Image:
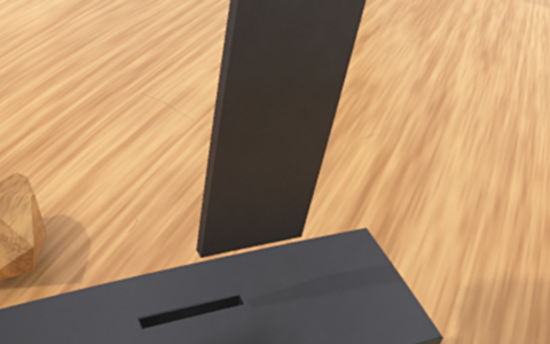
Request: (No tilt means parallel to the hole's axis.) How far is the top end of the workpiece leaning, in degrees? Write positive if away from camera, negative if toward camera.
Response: +2°
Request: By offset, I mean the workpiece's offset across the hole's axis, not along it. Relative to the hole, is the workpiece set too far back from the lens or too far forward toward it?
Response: Too far back from the lens, 5.3 mm.
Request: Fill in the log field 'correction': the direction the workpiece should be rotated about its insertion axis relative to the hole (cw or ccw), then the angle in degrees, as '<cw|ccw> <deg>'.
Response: cw 4
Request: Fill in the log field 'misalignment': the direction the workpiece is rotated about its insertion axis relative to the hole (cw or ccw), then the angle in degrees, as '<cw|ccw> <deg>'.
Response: ccw 4
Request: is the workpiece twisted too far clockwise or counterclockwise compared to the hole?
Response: counterclockwise
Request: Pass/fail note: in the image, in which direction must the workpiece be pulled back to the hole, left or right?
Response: Left
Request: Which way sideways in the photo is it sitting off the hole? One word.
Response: right
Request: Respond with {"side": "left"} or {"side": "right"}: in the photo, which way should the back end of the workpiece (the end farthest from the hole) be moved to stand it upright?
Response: {"side": "left"}
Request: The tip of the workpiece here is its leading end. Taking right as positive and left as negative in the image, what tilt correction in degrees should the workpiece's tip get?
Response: 4°
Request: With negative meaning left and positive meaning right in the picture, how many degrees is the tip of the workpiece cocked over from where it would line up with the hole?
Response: -4°
